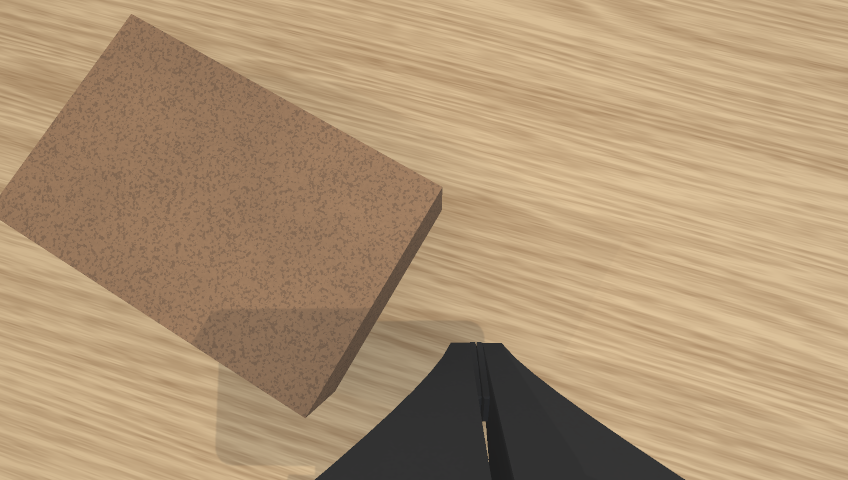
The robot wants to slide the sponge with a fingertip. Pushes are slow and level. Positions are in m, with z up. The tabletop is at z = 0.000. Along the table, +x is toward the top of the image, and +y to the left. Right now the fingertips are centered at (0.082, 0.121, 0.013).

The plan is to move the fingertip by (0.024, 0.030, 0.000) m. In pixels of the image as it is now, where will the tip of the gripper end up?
(369, 266)

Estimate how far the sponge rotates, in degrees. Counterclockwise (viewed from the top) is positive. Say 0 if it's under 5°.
0
